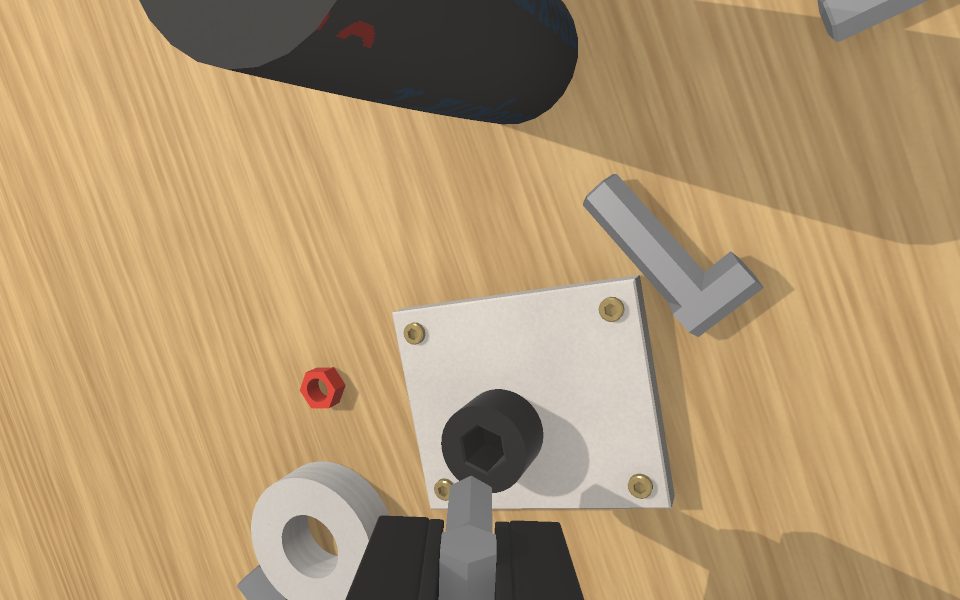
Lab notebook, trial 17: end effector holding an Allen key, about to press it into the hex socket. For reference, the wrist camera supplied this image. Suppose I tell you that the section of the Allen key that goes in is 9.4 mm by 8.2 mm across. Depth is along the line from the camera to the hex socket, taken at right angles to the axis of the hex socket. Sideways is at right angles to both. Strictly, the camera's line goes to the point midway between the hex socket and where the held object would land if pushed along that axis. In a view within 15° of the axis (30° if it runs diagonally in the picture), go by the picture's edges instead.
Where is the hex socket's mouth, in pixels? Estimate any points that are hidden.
(482, 449)
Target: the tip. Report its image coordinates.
(470, 495)
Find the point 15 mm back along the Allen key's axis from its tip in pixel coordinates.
(468, 541)
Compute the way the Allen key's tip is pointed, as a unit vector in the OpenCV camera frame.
[0.01, -0.25, 0.97]
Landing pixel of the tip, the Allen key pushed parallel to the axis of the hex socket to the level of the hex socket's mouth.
(489, 475)
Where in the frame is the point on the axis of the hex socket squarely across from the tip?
(463, 468)
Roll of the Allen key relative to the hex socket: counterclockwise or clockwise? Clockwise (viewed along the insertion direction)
Clockwise
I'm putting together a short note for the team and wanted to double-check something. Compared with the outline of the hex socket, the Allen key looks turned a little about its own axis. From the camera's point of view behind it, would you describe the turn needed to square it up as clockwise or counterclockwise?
Counterclockwise
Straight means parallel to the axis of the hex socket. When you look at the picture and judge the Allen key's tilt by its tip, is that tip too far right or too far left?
The tip is too far left.
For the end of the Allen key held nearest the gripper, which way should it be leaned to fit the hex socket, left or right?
left
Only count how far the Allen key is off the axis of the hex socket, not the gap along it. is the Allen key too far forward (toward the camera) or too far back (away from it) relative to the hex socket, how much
too far back, 3.2 mm
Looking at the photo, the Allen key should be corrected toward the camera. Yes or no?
Yes
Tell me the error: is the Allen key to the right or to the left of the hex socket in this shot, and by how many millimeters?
To the right, 4.6 millimeters
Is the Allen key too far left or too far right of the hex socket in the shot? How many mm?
Right, 4.6 mm
